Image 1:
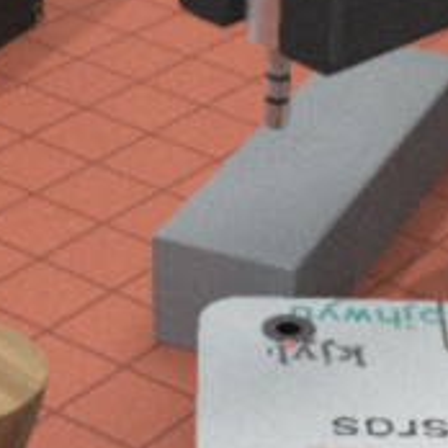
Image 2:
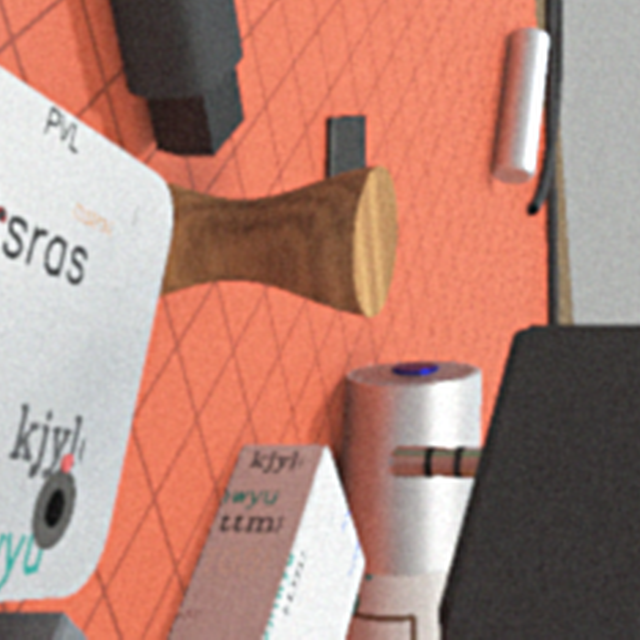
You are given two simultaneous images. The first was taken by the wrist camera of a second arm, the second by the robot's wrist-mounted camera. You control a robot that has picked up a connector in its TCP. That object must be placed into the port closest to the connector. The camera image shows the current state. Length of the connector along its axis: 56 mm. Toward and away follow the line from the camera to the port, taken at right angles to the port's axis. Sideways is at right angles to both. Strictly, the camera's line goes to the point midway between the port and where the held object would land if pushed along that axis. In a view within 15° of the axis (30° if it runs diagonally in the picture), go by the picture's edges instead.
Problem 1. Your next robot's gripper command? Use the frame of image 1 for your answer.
Move the connector 3.1 mm right and 5.7 mm to the far side. Then guide it straight in.
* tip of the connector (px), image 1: [276, 126]
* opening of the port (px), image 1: [288, 329]
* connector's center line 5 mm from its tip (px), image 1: [277, 94]
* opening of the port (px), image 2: [54, 508]
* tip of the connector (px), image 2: [391, 461]
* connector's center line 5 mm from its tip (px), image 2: [433, 462]
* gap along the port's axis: 37.3 mm
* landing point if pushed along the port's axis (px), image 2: [81, 458]
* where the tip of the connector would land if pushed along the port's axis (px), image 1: [267, 347]
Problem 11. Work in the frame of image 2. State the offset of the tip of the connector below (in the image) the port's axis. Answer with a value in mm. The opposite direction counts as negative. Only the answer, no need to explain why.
-5.4
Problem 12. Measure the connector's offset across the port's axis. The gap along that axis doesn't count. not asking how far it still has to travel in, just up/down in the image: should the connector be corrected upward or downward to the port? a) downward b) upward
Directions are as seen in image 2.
a
